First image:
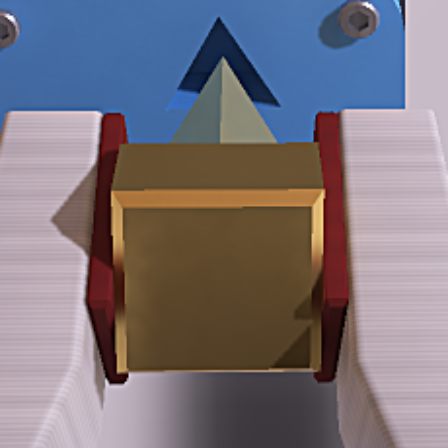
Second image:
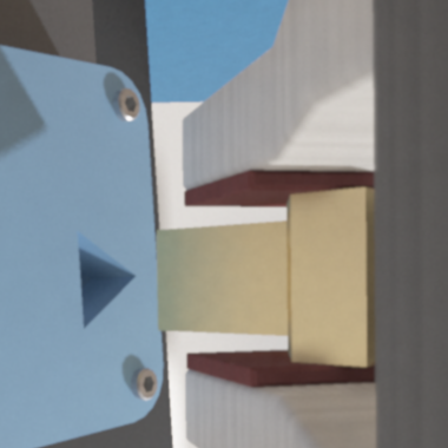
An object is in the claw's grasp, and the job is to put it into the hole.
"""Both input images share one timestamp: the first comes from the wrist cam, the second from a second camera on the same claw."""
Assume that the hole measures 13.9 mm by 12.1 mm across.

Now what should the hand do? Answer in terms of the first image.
Swing the object's back end 2° further from the camera, pivoting on its tip. Roll it 2° anticlockwise, as seen from its back end. Shift the object 0.6 mm to the left and 1.4 mm further from the camera. Then slide it straight in.

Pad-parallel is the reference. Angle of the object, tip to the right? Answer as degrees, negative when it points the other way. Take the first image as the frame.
0

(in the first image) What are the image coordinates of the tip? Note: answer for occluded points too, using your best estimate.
[223, 118]

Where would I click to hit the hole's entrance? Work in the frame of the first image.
[221, 78]

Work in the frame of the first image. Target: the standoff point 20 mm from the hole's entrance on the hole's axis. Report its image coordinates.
[212, 169]

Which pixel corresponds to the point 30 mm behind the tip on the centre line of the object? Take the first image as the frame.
[218, 284]

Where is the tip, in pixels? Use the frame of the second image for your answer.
[171, 280]

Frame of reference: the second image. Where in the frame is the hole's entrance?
[100, 278]

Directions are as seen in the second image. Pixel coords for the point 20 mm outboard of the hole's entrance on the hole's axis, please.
[216, 271]

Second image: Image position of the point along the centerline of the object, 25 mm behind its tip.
[356, 277]

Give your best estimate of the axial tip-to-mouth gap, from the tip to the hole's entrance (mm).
11.9 mm

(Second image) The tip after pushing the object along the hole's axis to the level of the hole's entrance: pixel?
[106, 283]

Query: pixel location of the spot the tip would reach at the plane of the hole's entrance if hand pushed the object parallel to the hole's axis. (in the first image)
[227, 67]

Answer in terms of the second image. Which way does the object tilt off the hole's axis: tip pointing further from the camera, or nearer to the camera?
nearer

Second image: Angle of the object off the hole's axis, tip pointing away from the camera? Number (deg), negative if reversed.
-2
